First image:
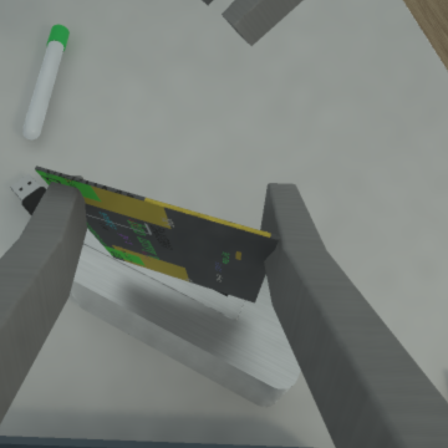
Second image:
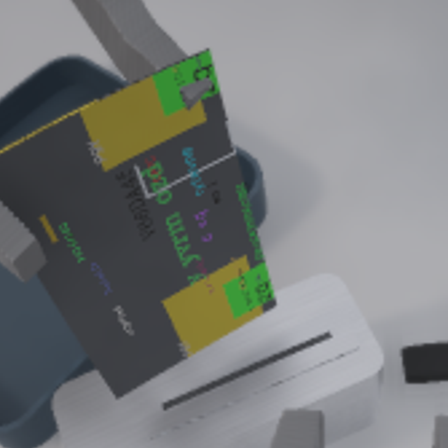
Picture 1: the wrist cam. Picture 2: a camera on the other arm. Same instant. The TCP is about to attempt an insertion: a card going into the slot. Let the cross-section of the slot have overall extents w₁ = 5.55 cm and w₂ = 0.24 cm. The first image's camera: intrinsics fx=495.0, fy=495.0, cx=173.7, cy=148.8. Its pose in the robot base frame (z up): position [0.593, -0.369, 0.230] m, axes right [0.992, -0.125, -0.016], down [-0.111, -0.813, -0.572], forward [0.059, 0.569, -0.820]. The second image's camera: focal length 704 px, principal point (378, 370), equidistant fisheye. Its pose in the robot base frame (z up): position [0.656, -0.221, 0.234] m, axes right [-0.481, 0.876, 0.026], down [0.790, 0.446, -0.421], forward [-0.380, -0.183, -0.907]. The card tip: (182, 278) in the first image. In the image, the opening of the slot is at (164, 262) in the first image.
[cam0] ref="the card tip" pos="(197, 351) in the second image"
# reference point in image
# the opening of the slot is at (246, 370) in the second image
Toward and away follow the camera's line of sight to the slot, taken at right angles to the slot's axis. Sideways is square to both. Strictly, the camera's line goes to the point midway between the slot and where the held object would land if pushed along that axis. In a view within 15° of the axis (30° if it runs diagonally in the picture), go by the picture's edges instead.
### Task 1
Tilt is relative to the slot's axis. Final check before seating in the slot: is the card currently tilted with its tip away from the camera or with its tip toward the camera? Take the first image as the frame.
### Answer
It is tilted with its tip 9° away from the camera.
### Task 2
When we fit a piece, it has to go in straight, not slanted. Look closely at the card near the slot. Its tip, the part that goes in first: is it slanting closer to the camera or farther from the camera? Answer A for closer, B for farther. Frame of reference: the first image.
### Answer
B
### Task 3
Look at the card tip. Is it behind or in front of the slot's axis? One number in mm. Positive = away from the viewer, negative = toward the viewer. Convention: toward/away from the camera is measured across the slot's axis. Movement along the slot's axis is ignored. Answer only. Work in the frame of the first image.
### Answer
-11
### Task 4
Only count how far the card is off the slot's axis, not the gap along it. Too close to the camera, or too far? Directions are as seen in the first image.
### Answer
Too close.
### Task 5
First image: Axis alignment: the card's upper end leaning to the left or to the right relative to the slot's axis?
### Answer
left
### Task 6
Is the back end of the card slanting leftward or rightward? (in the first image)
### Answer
It slants leftward.
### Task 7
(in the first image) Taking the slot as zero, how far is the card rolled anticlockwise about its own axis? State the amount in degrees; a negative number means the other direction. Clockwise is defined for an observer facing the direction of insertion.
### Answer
9
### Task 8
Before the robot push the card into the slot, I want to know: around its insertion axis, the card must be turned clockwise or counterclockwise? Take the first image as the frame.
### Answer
Clockwise
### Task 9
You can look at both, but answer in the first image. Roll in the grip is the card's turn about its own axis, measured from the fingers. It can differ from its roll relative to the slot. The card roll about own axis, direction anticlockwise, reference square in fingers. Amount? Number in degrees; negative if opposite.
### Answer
-16
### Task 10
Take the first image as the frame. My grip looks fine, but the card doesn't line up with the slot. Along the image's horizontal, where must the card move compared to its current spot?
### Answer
To the left of it.
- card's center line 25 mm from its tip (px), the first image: (176, 263)
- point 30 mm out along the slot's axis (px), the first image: (161, 229)
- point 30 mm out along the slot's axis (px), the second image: (230, 321)
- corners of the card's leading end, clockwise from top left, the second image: (120, 395), (272, 306), (273, 308), (121, 397)
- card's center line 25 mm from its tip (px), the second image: (172, 295)
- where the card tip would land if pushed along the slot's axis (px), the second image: (204, 368)
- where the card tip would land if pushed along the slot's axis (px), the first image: (182, 289)
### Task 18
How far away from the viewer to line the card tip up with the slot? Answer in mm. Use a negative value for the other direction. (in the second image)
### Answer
-6
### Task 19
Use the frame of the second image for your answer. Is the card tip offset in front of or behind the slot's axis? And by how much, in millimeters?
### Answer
6 mm behind
